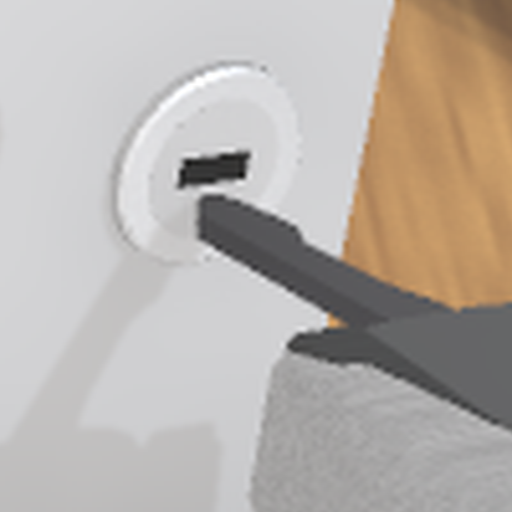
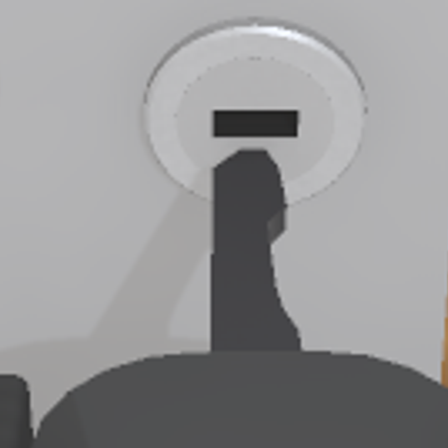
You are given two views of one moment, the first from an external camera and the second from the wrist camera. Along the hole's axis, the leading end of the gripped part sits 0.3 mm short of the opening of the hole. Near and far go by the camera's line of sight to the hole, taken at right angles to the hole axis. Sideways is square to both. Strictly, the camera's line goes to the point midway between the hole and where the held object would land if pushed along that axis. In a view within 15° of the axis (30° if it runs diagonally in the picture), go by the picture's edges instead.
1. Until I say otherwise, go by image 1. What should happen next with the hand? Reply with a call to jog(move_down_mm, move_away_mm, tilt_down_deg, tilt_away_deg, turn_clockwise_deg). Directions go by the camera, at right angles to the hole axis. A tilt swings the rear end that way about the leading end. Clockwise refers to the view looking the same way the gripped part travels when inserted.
jog(-2.7, -1.7, 5, 3, 0)
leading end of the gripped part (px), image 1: (206, 207)
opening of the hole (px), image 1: (213, 169)
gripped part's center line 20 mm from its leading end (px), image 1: (368, 298)
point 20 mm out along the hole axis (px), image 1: (368, 284)
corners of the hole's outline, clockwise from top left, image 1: (181, 159), (251, 149), (245, 178), (176, 189)
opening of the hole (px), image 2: (255, 124)
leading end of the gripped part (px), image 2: (253, 159)
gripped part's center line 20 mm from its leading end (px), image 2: (256, 307)
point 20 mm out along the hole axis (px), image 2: (254, 293)
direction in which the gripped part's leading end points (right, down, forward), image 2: [-0.01, -0.49, 0.87]
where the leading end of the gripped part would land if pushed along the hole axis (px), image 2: (253, 157)
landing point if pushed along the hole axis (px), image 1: (204, 206)

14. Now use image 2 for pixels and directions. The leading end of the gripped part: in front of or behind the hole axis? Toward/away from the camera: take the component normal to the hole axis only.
behind

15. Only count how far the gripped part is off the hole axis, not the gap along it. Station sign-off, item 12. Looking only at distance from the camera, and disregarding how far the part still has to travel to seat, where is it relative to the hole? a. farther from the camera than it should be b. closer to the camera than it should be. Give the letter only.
a
